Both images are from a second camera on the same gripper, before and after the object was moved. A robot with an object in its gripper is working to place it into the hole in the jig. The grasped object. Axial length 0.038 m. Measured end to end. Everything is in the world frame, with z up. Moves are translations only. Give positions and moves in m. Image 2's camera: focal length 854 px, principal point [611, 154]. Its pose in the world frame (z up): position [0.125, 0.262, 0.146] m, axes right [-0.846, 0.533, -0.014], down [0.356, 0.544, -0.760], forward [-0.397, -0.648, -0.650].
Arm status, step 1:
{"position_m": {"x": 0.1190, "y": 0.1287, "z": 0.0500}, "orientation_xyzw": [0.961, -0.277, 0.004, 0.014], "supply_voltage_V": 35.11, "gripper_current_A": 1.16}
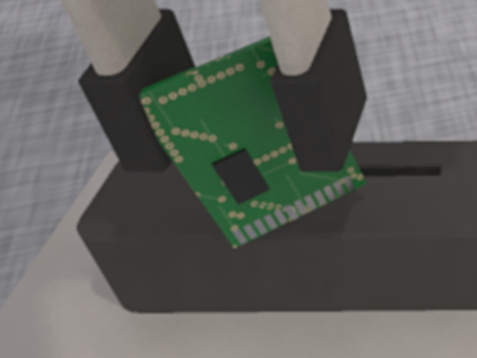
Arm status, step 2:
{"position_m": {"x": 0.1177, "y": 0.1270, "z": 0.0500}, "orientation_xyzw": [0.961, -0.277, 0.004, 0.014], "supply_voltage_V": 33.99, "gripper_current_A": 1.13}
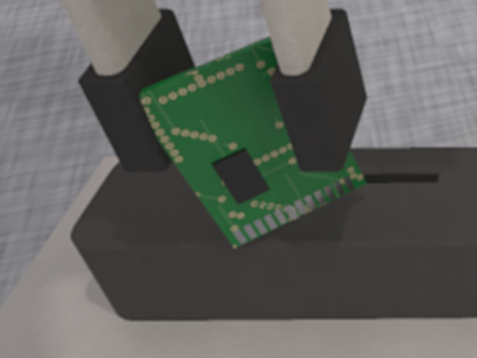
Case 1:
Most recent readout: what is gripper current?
1.13 A

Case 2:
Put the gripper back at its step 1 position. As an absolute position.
{"x": 0.1190, "y": 0.1287, "z": 0.0500}

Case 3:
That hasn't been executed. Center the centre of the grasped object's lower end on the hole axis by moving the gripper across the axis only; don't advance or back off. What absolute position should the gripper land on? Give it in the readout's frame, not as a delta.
{"x": 0.1018, "y": 0.1205, "z": 0.0500}

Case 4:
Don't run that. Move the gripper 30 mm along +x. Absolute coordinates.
{"x": 0.1477, "y": 0.1270, "z": 0.0500}
